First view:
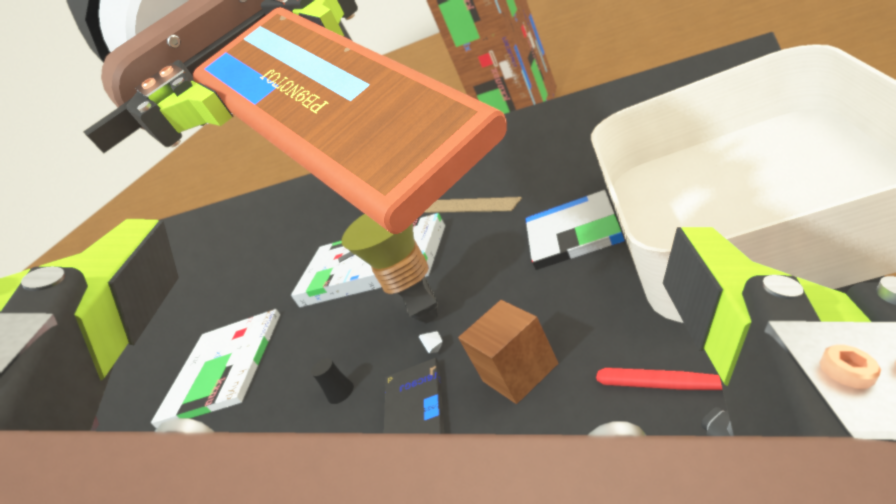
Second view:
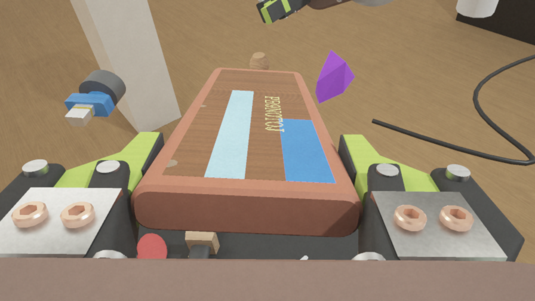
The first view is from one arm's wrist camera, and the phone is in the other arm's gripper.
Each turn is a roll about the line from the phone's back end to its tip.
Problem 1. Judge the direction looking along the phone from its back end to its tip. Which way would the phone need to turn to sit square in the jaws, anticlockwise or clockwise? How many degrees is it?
2° anticlockwise
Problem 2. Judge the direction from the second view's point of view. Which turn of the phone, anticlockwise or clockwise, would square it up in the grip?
anticlockwise
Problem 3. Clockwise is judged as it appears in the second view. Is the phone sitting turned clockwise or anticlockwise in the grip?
clockwise
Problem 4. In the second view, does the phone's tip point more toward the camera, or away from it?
away
